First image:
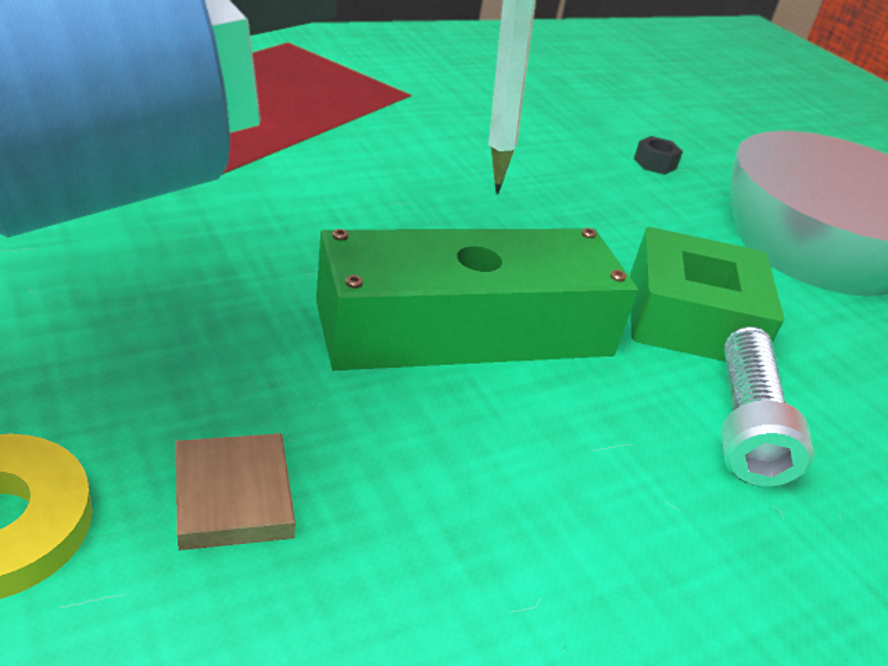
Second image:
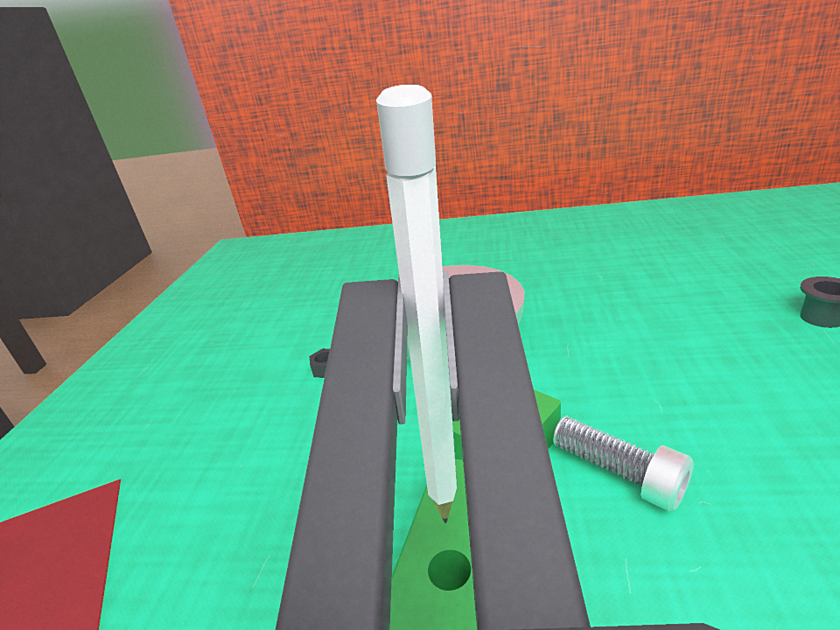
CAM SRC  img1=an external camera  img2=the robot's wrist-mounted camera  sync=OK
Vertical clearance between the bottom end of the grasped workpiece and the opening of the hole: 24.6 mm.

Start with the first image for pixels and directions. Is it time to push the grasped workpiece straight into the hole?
No. Tilt the grasped workpiece's top 5° right and 8° farther from the camera, pivoting on its lower end. Then push it straight in.
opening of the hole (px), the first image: (479, 258)
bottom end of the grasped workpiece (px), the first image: (497, 193)
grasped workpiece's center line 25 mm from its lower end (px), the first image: (505, 121)
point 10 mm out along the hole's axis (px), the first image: (485, 232)
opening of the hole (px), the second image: (449, 569)
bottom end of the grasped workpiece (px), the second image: (445, 521)
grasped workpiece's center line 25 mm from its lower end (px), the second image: (441, 477)
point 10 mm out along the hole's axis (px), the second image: (446, 551)
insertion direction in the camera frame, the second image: [0.13, 0.85, 0.50]
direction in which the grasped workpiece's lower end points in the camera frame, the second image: [0.08, 0.77, 0.63]
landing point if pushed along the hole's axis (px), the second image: (452, 567)
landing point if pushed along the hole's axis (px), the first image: (483, 260)
